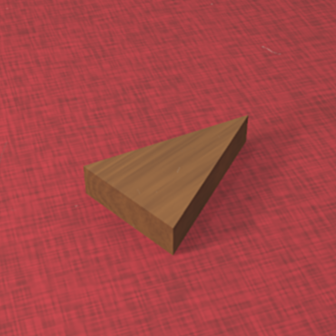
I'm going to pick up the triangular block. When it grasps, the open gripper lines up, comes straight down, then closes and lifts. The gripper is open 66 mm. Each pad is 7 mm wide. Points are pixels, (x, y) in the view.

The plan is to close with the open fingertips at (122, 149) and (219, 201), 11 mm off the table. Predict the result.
It's held firmly, and lifts cleanly.
